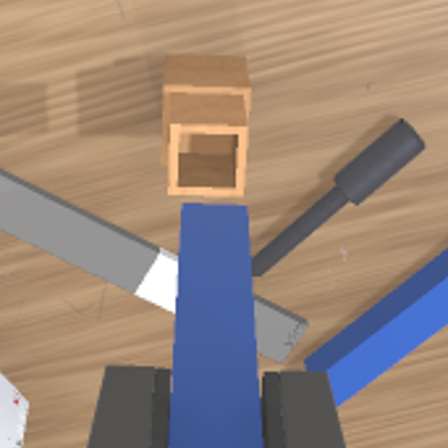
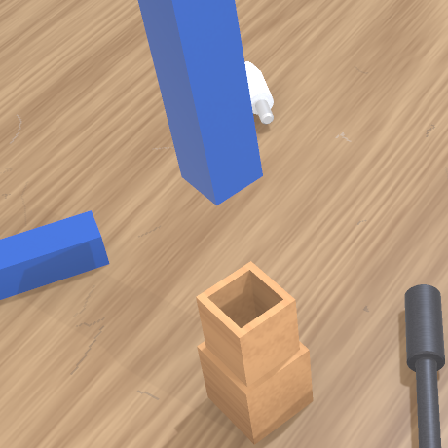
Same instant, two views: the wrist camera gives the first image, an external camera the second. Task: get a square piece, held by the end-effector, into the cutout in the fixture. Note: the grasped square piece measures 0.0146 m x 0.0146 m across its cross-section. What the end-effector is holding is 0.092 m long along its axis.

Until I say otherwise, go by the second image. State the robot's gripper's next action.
Tilt the square piece's tail end 2° to the right, pivoting on its tip. Shift the square piece 1 mm to the right and 2 mm nearer to the camera. Then push it straight in.
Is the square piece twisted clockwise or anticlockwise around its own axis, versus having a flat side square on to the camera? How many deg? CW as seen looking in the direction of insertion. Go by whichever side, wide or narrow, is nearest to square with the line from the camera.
30° anticlockwise
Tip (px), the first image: (213, 233)
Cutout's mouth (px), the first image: (207, 161)
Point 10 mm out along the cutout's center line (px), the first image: (208, 177)
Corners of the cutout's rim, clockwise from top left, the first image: (179, 133), (238, 134), (235, 188), (177, 186)
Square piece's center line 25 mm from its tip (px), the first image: (213, 289)
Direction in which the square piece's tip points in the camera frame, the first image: [-0.06, -0.51, 0.86]
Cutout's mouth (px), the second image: (245, 298)
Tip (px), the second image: (222, 176)
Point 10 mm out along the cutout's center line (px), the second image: (241, 274)
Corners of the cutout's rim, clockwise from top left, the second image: (207, 297), (249, 269), (283, 299), (240, 328)
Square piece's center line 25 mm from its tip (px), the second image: (205, 96)
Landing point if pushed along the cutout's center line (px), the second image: (240, 293)
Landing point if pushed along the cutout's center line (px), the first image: (208, 152)
